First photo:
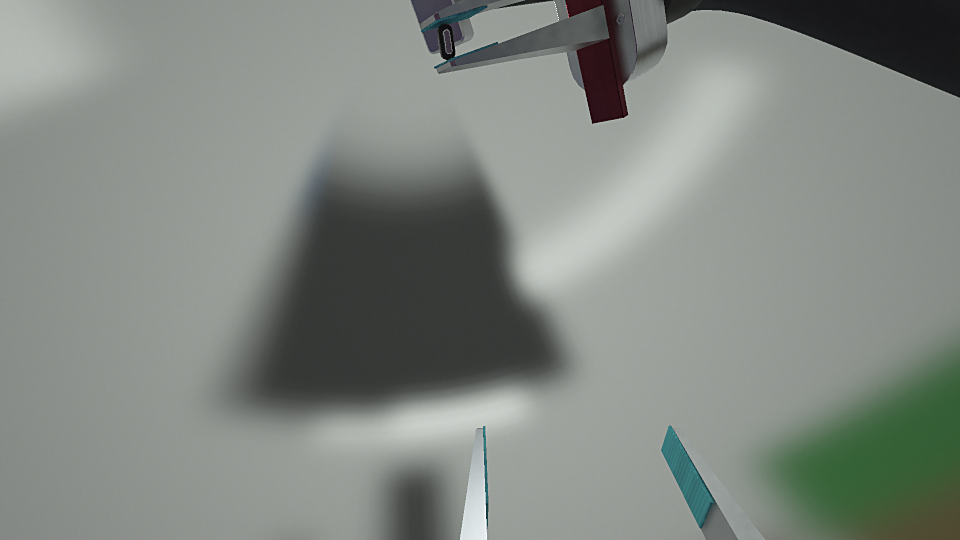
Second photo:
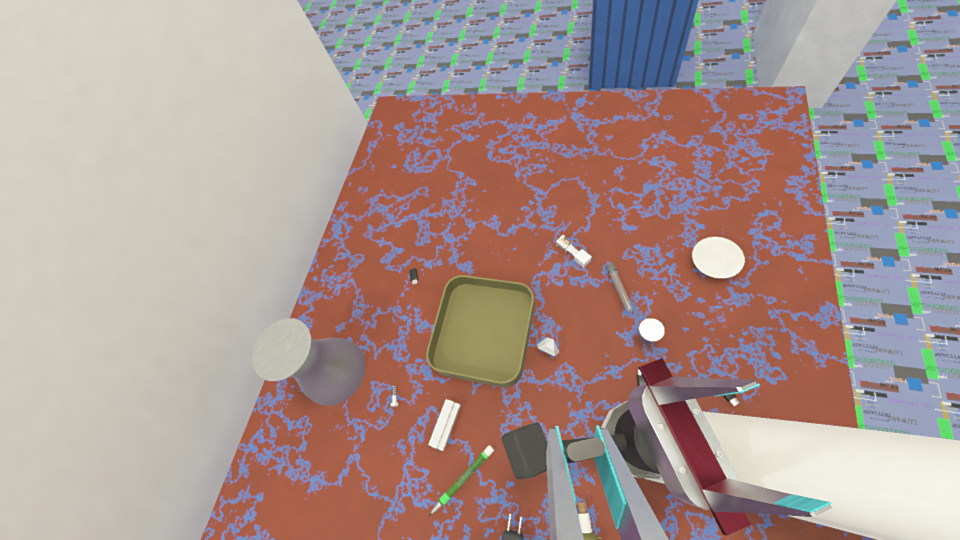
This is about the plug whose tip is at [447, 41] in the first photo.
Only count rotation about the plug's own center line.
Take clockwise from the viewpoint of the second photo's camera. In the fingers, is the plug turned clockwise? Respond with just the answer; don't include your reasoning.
No
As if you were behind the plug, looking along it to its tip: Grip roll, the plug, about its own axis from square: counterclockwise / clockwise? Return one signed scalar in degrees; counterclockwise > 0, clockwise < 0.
12
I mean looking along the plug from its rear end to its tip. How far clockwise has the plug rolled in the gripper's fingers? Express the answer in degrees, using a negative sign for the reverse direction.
-12
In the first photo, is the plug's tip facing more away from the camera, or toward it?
Toward
